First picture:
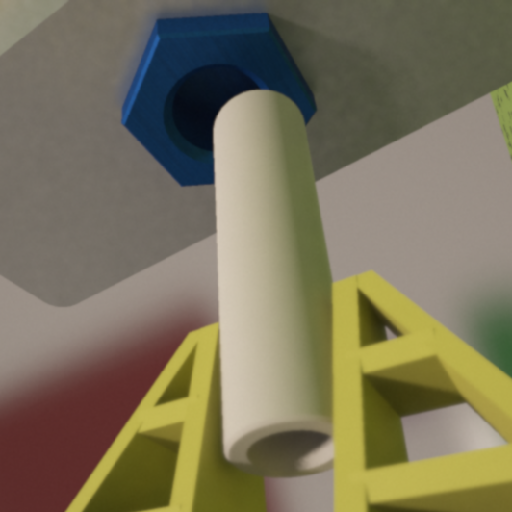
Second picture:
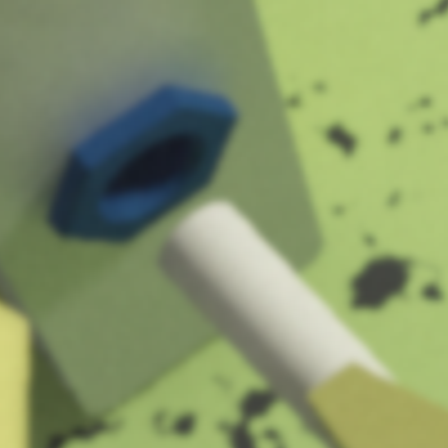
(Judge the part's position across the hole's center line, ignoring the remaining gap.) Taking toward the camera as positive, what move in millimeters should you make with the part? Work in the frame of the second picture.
5.8 mm

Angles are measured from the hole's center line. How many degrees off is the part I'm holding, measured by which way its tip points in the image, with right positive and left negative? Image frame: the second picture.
-4°
